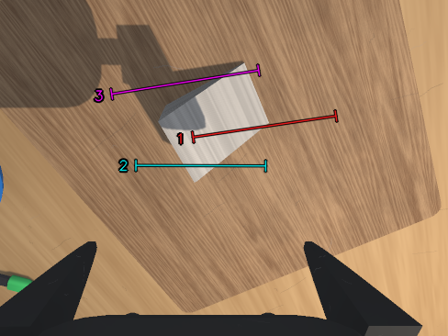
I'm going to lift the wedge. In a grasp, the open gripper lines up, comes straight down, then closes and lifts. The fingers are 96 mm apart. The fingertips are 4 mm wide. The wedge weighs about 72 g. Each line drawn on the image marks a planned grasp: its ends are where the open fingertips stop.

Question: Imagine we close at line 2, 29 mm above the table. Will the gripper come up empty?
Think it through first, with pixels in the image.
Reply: Open fingertips: [135, 165] and [265, 165]
Way in: clear.
The fingers overlap it by 18 mm from their tips.
They meet a corner or a slope.
That's too steep for friction to hold.
Answer: Yes
